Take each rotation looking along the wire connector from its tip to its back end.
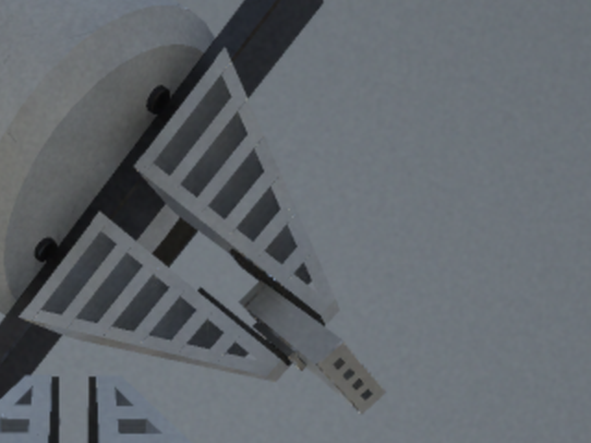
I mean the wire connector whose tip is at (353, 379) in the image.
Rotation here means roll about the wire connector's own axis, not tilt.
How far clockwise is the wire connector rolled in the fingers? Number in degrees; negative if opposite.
4.8
